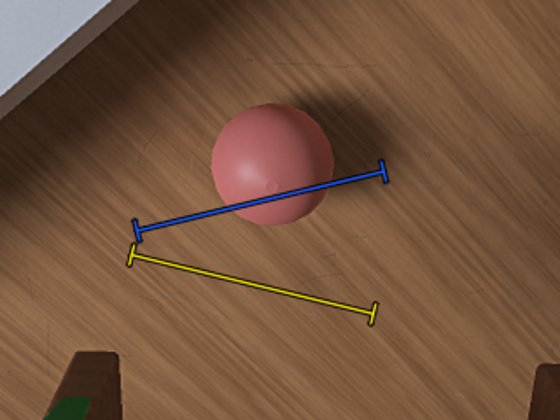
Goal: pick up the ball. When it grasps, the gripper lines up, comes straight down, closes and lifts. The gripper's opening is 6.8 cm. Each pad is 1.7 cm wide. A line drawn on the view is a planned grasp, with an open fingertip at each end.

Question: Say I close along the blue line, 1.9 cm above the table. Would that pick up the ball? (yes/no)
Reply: yes
